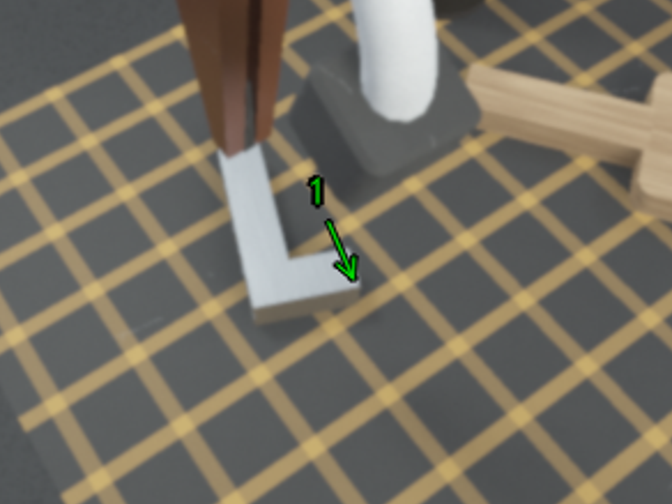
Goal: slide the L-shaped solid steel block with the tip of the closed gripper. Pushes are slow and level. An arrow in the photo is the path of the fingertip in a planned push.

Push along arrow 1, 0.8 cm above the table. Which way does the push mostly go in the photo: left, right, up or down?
down

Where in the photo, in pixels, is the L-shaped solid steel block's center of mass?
(272, 242)

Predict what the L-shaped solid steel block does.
It slides, and turns clockwise by about 15° (seen from above).
